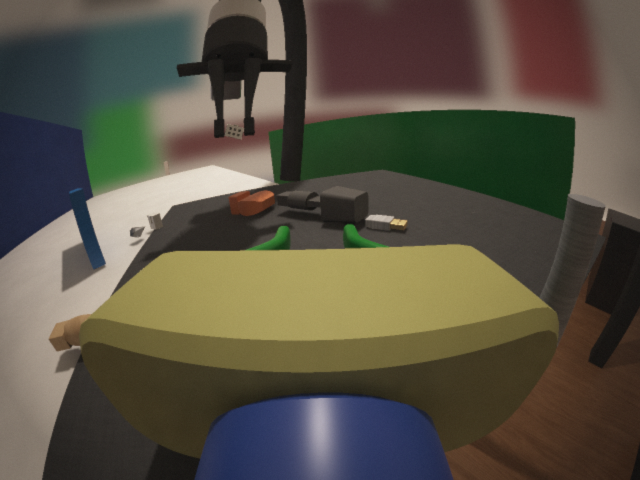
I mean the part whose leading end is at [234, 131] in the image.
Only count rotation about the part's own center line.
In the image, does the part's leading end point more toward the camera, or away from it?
Toward

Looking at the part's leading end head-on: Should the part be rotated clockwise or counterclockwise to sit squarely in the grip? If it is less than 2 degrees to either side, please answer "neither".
Counterclockwise

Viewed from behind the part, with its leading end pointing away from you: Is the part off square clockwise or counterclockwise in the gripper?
Counterclockwise

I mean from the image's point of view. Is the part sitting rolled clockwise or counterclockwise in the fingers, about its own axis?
Clockwise

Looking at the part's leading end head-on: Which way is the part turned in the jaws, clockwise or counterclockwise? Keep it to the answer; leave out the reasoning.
Clockwise
